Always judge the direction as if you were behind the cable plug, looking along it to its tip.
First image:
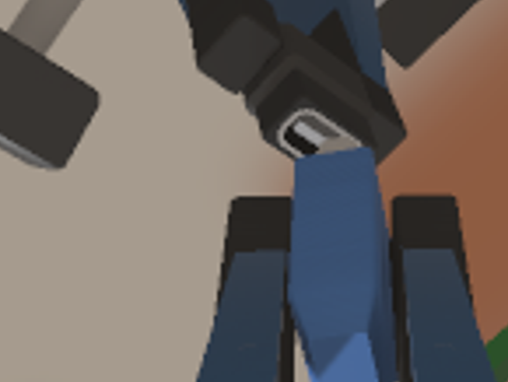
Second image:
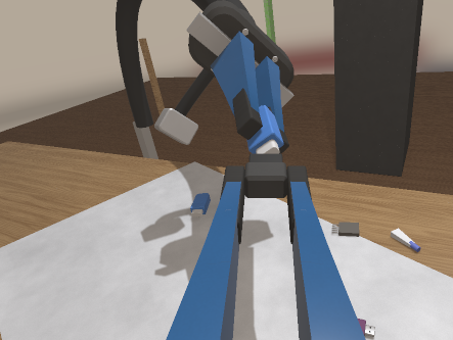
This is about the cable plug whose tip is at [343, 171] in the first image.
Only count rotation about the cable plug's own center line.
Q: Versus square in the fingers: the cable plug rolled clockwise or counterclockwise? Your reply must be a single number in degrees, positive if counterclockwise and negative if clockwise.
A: 9.9
